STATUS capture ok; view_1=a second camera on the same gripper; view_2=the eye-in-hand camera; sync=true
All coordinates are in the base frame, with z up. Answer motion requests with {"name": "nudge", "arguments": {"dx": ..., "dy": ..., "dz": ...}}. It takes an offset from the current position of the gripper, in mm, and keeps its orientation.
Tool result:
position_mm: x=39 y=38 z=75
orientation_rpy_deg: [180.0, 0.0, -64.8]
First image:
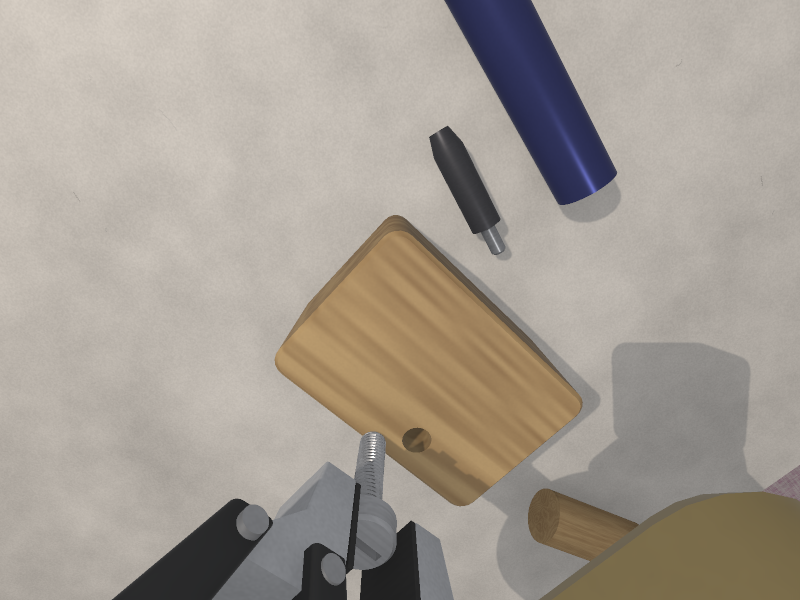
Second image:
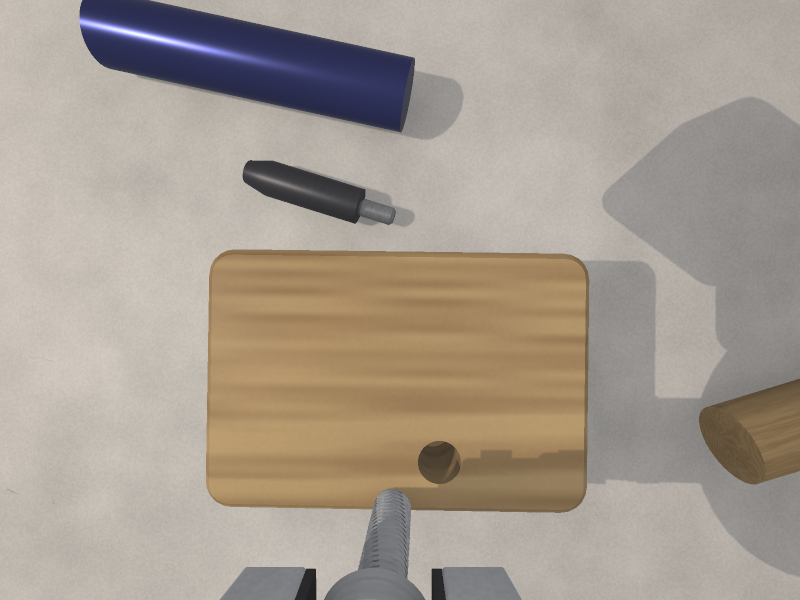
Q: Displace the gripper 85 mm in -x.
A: {"name": "nudge", "arguments": {"dx": -85, "dy": 0, "dz": 0}}
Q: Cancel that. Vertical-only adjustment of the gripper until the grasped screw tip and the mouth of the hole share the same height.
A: {"name": "nudge", "arguments": {"dx": 0, "dy": 0, "dz": 0}}
